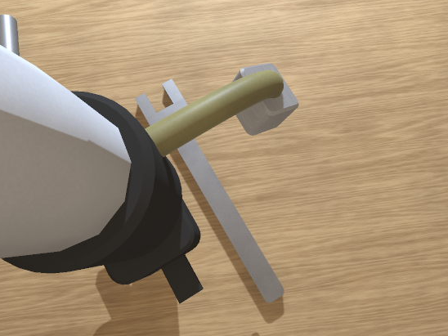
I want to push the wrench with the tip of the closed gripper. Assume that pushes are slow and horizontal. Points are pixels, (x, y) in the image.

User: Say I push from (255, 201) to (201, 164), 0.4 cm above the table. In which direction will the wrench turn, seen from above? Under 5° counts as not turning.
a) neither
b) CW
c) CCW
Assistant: a
